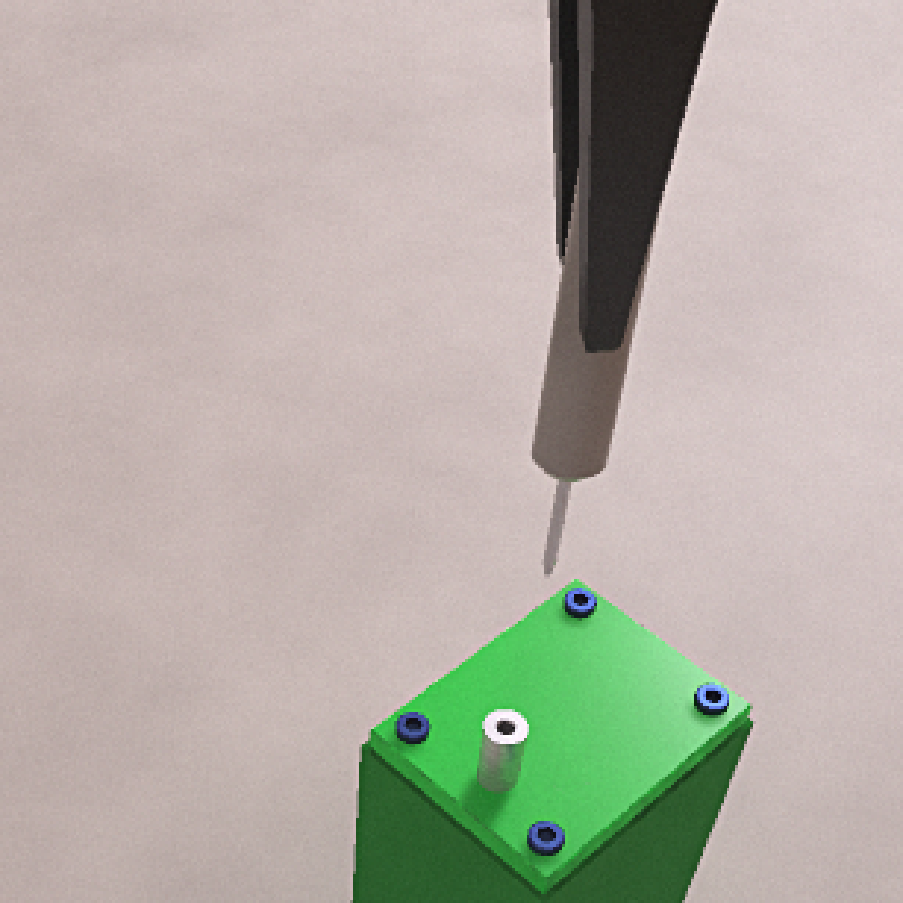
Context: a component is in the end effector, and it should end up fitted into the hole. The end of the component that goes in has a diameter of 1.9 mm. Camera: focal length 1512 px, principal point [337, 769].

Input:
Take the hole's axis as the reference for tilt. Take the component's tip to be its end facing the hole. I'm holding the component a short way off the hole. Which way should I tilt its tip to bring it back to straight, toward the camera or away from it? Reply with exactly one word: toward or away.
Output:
away

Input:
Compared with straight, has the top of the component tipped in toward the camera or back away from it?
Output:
It has tipped 8 degrees back away from the camera.

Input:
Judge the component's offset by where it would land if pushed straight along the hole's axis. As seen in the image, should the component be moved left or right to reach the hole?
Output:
Left

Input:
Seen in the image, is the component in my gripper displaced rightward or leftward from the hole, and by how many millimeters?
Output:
Rightward, 2.0 mm

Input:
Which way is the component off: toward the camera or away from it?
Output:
Toward the camera, 8.1 mm.

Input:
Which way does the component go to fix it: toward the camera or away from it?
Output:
Away from the camera, 8.1 mm.

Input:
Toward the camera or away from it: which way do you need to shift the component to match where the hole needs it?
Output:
Away
